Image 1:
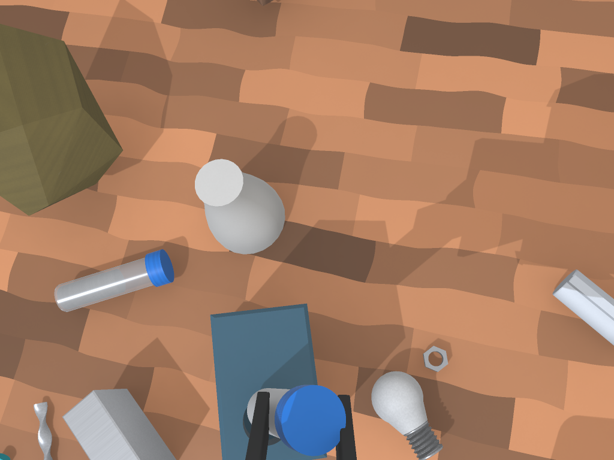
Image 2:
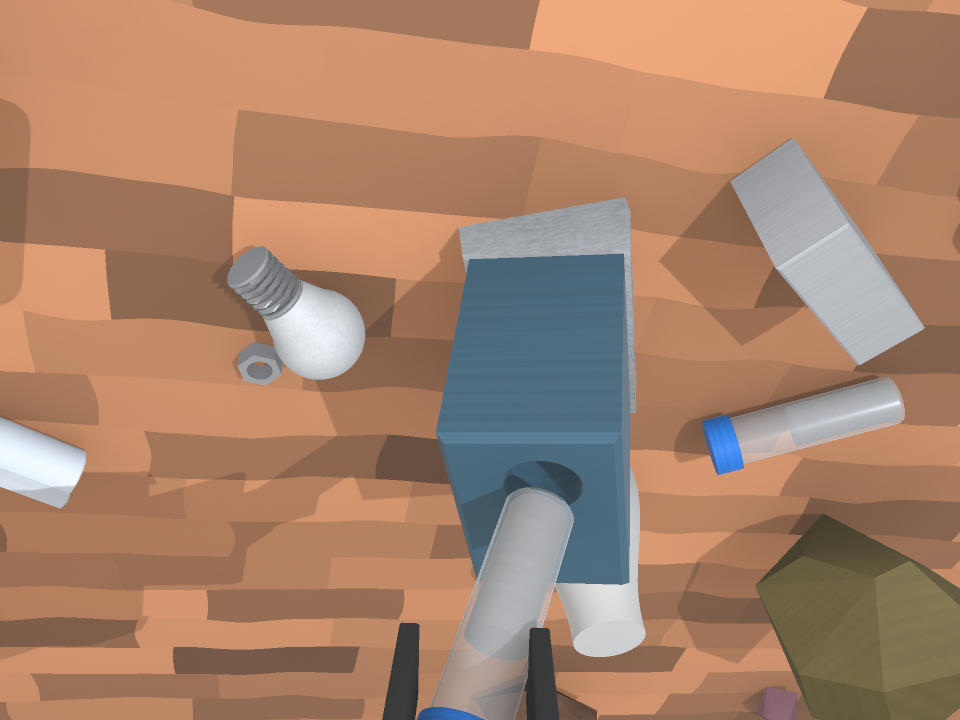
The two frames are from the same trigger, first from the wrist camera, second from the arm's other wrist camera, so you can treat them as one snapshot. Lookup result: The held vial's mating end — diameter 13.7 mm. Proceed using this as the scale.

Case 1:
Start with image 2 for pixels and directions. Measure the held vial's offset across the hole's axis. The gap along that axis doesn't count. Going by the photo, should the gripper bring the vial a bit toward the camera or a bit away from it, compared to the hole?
A bit toward the camera, 3.6 mm.
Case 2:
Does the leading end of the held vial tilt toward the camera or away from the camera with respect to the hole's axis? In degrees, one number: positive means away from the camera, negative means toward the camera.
+1
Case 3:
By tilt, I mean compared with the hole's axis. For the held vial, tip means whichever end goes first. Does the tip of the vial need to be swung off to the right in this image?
No.
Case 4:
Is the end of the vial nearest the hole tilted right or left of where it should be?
right
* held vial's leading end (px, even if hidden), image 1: (266, 409)
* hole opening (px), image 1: (266, 420)
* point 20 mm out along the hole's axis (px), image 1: (267, 423)
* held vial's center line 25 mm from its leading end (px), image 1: (285, 413)
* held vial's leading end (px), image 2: (540, 507)
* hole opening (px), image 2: (542, 485)
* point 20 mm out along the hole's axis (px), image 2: (534, 577)
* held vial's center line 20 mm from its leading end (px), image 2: (511, 595)
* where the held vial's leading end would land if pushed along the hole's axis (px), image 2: (541, 496)
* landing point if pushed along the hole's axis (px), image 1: (266, 409)
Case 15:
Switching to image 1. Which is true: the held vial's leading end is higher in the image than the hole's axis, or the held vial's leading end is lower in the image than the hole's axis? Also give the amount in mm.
3.6 mm higher
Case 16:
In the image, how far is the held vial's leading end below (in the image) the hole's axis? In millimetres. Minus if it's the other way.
-3.6
